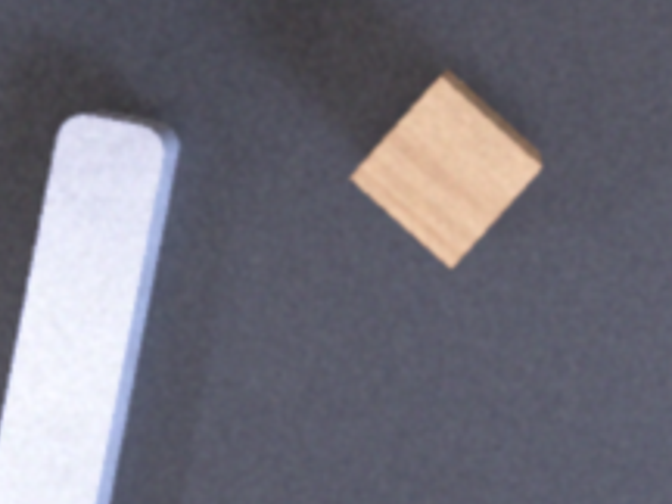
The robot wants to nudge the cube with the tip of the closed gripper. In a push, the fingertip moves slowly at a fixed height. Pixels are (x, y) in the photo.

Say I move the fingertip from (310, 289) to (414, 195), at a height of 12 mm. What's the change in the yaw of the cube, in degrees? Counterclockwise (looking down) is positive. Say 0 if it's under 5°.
0
